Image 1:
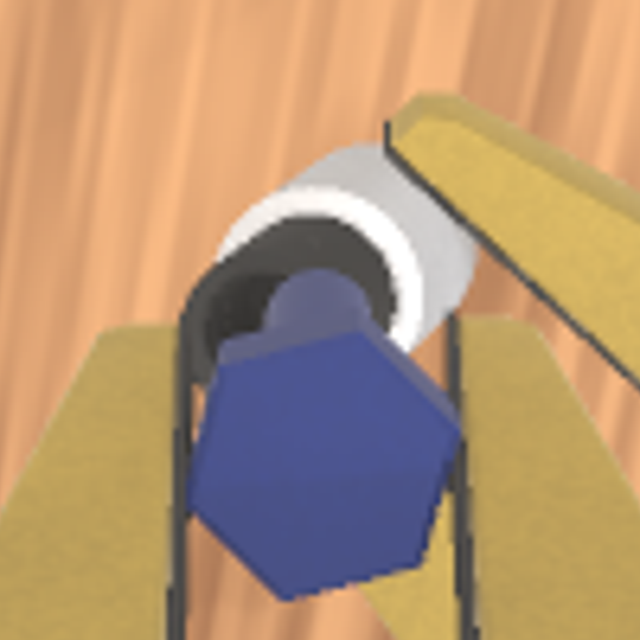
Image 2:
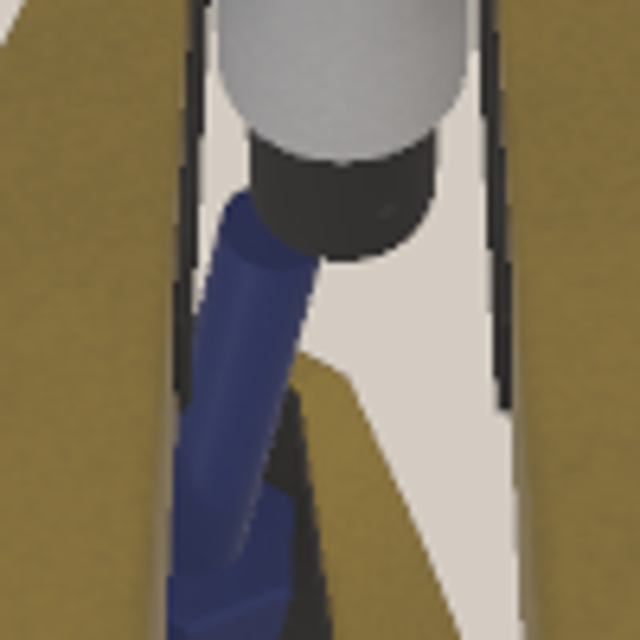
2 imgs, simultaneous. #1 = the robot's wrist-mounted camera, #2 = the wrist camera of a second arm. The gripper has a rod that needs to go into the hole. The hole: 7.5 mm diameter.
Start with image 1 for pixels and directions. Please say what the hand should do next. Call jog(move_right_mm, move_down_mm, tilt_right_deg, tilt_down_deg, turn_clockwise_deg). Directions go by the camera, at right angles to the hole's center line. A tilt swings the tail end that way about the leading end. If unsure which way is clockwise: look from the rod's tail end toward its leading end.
jog(-3.9, 1.6, -13, 0, 0)
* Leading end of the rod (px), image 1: (318, 321)
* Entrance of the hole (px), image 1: (264, 338)
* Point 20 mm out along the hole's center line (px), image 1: (176, 412)
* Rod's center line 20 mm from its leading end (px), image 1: (320, 394)
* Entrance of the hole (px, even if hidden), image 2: (342, 183)
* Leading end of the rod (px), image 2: (274, 226)
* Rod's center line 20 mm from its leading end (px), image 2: (220, 433)
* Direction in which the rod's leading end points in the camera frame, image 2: [0.17, -0.74, -0.65]
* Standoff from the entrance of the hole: 2 mm
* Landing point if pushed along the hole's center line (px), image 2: (273, 205)
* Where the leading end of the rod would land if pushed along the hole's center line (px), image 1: (328, 313)

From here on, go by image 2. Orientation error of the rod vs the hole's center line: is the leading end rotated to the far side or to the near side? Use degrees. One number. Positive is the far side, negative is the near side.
9

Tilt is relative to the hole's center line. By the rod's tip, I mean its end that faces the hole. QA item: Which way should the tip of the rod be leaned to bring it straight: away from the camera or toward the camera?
The tip should be leaned 9° toward the camera.
